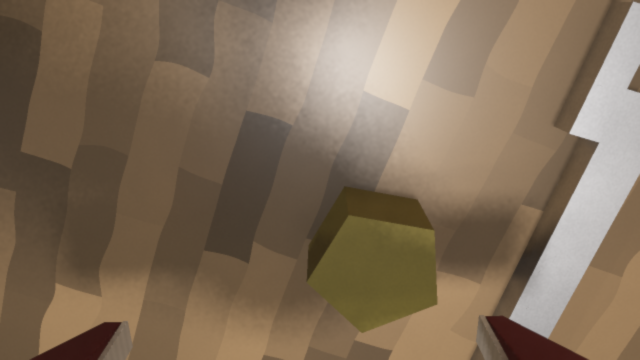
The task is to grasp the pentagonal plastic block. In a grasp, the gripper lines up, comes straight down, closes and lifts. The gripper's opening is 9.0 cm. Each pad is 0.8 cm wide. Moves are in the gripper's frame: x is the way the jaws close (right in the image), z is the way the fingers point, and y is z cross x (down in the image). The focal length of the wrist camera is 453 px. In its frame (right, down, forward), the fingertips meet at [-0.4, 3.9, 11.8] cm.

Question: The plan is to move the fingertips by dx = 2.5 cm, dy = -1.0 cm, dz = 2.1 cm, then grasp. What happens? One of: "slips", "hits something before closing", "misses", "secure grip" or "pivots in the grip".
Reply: secure grip

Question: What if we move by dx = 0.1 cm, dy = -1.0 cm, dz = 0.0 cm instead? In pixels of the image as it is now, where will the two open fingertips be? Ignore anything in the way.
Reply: [129, 300] and [486, 294]

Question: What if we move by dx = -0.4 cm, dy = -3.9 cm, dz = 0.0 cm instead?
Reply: [88, 193] and [477, 186]
